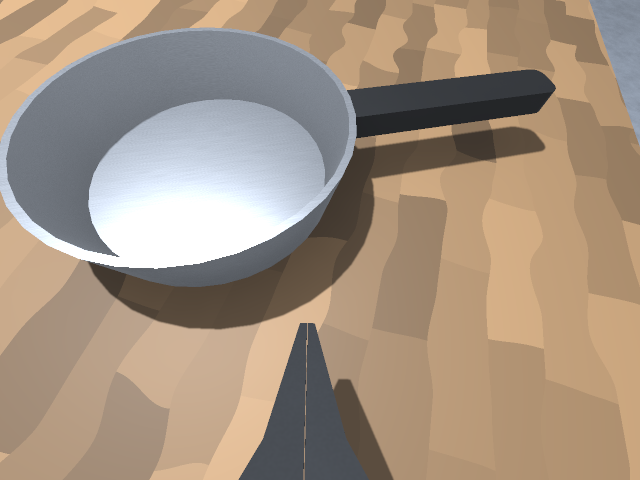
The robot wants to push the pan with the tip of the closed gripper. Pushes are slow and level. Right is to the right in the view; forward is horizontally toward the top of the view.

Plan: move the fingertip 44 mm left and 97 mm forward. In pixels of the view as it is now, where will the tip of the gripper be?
(219, 133)

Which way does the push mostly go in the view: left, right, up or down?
up

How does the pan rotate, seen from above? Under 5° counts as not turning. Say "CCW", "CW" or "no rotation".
no rotation
